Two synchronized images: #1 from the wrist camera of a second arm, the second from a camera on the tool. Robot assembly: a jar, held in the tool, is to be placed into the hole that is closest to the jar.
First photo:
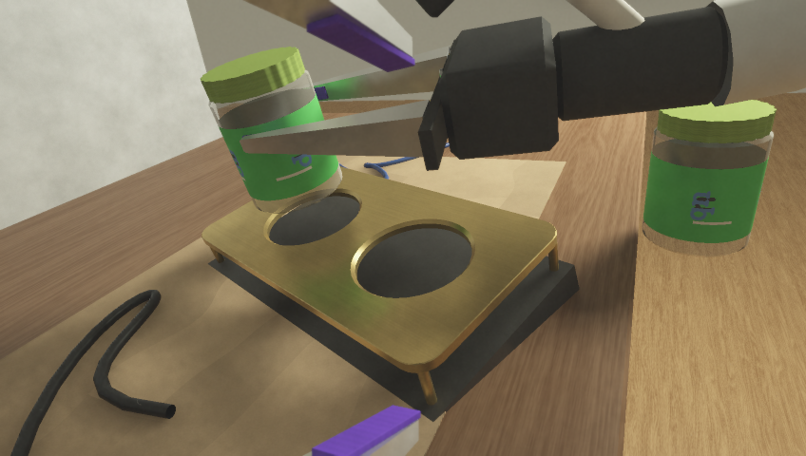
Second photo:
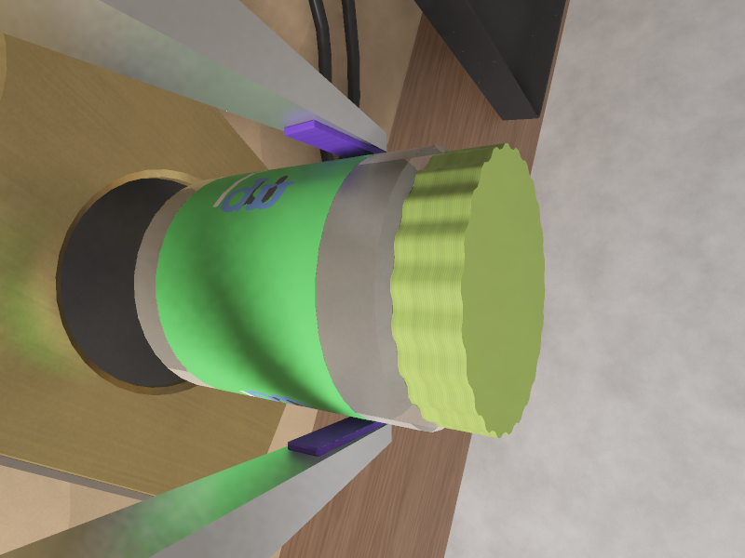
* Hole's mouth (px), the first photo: (312, 214)
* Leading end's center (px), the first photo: (299, 190)
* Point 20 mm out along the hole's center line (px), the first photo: (302, 189)
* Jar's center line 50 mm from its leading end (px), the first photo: (271, 118)
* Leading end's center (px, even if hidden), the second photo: (228, 282)
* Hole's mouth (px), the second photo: (177, 282)
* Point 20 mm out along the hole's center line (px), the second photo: (221, 283)
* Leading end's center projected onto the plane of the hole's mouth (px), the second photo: (185, 281)
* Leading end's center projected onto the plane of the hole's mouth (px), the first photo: (309, 215)
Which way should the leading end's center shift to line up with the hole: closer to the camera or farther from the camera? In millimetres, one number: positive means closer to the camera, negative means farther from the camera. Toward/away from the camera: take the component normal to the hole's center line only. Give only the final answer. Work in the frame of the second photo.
3
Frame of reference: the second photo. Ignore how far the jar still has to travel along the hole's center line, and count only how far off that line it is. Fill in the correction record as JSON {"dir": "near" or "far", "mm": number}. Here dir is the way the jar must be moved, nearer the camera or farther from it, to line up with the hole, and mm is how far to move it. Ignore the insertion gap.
{"dir": "near", "mm": 3}
